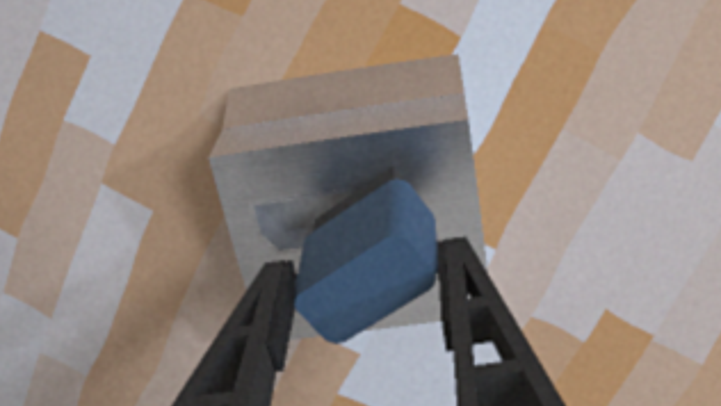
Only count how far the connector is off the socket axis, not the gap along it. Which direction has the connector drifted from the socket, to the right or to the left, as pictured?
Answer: It has drifted to the right.

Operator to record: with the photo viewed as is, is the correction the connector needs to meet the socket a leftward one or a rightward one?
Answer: Leftward

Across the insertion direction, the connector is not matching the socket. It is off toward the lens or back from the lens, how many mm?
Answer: Toward the lens, 5.4 mm.

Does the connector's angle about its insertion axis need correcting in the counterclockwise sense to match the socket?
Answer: No.

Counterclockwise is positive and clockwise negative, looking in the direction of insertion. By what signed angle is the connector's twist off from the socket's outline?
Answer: +27°

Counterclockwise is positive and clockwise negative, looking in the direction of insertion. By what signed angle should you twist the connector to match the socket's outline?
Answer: -27°
